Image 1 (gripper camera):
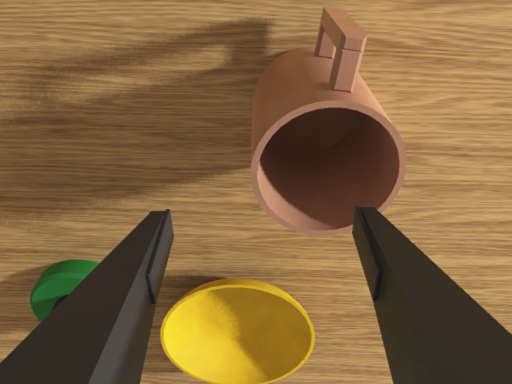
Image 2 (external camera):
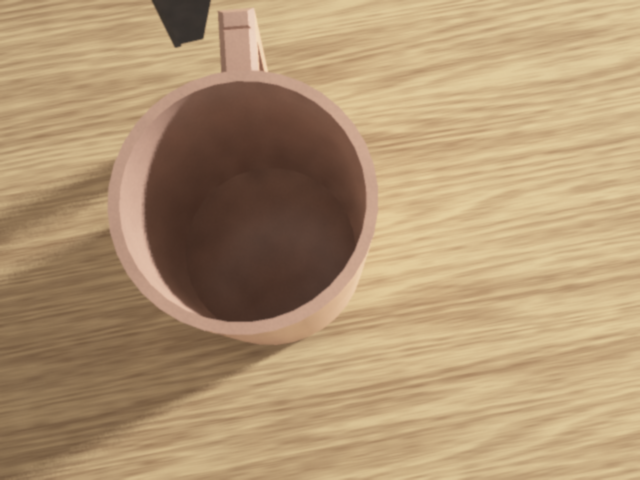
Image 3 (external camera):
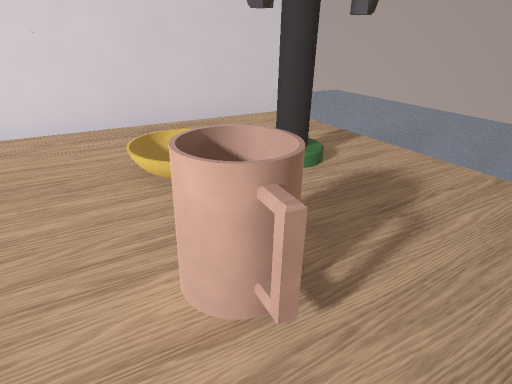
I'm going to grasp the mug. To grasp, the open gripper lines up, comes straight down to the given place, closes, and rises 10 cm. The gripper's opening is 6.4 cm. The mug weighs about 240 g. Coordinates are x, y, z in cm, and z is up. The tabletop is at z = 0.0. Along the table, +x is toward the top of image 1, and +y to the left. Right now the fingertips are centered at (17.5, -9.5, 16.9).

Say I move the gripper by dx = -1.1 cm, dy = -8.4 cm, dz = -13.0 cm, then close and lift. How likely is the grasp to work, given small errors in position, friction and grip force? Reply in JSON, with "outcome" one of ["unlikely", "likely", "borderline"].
{"outcome": "likely"}
